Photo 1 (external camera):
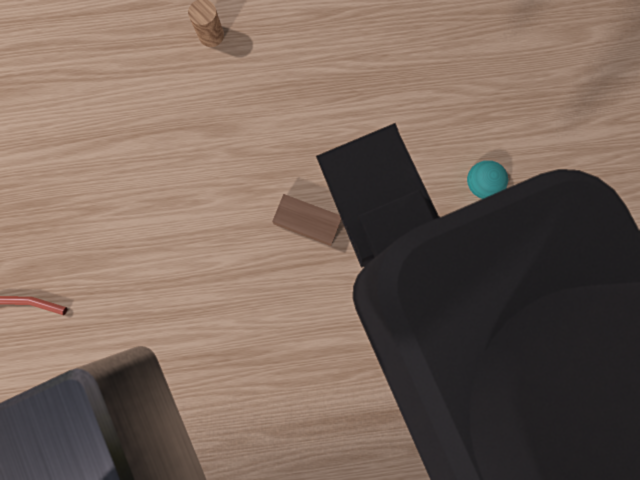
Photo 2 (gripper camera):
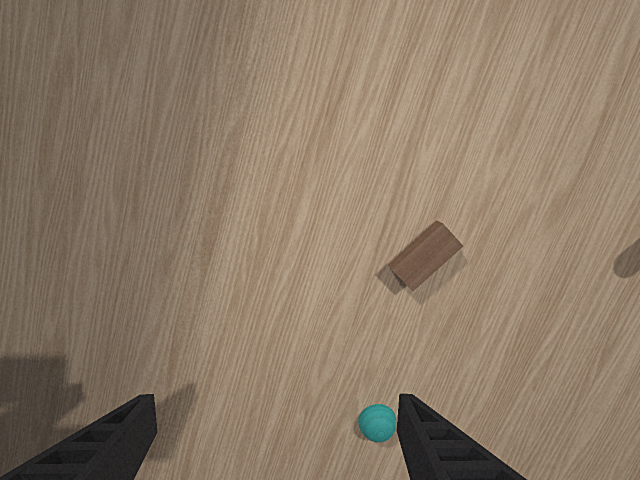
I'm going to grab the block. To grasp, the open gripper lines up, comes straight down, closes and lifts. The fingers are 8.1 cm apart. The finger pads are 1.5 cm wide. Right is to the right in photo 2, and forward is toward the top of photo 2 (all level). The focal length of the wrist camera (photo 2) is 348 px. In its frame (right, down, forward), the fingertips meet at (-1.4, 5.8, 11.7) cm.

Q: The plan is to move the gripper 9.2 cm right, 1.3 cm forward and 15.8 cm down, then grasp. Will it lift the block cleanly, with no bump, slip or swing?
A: Yes

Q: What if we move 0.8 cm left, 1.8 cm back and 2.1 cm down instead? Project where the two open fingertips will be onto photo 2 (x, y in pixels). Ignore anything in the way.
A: (162, 416) and (363, 415)

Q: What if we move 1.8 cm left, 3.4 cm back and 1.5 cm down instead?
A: (134, 462) and (340, 461)
